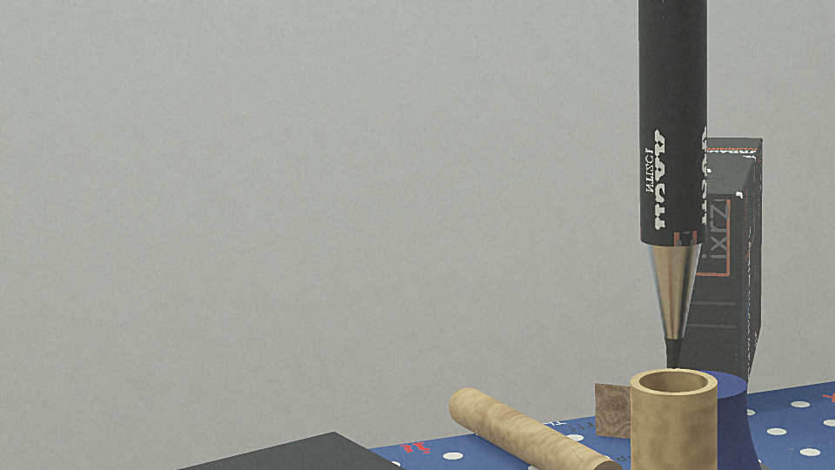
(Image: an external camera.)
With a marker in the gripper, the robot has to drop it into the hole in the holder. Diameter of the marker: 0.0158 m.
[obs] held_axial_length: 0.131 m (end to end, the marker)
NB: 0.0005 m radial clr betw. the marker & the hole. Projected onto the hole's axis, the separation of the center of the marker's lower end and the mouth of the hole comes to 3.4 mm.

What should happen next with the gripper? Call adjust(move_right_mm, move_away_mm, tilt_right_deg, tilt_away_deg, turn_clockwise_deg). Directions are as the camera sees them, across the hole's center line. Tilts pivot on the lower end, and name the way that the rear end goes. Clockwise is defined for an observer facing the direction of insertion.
adjust(-0.1, -0.2, 0, 0, 0)
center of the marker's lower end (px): [673, 367]
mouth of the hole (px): [673, 381]
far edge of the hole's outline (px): [673, 371]
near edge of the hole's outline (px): [673, 392]
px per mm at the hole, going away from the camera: 1.3
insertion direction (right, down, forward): [0.04, 0.97, 0.22]
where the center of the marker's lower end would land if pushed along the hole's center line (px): [673, 381]
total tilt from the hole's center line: 0 deg
